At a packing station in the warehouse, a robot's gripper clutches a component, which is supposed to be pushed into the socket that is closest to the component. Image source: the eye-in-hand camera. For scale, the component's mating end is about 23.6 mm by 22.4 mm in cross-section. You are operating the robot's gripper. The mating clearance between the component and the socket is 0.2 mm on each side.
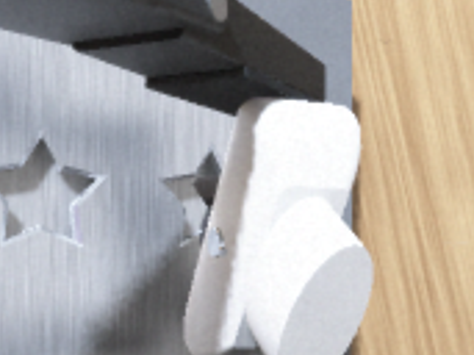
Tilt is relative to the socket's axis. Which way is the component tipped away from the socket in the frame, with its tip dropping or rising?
rising
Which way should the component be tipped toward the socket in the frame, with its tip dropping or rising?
dropping
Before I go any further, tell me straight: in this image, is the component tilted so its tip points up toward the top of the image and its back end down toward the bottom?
Yes
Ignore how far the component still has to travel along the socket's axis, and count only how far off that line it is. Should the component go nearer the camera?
No
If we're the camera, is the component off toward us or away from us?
toward us
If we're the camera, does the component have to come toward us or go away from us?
away from us
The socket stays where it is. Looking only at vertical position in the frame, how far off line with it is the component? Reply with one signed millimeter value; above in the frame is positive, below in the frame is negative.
+1 mm
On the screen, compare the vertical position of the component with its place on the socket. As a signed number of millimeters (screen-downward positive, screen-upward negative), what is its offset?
-1 mm
